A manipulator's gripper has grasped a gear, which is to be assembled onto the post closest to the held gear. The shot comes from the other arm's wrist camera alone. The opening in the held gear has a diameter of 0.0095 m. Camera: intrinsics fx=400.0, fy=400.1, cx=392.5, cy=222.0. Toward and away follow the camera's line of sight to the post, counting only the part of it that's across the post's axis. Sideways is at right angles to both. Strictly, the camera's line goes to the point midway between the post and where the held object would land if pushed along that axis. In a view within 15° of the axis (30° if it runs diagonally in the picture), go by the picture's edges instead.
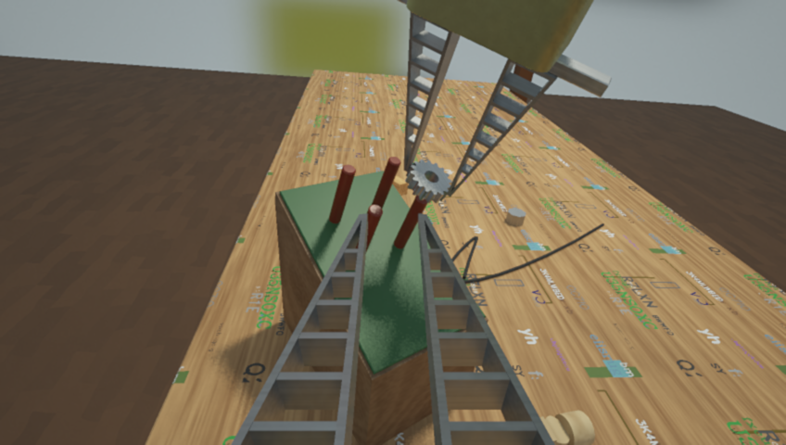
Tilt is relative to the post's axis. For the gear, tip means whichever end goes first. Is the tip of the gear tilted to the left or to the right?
The tip is tilted to the left.
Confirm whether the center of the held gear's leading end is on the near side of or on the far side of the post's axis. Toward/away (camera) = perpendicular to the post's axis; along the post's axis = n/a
near side
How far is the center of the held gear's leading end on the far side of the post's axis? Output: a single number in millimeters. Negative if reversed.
-2.2
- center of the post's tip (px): (422, 197)
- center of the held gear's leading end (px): (425, 185)
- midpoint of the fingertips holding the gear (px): (428, 181)
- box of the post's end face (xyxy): [417, 193, 428, 201]
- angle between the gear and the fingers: 10°
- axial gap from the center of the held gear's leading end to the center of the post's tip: 11.8 mm
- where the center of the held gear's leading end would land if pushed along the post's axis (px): (419, 198)
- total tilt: 6°
